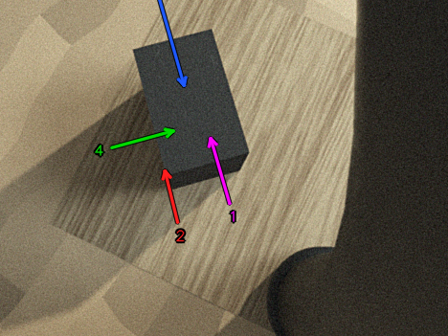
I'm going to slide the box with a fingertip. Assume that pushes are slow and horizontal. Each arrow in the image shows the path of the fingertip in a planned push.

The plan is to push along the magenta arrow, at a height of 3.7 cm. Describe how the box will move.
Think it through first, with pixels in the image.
The push goes from (229, 203) to (210, 138).
In the image, it goes mostly up.
The center of mass is at (190, 115).
The push's line passes right of the center of mass.
Pushing up, right of the center of mass, turns it counterclockwise.
Answer: It slides, and turns counterclockwise by about 10° (seen from above).
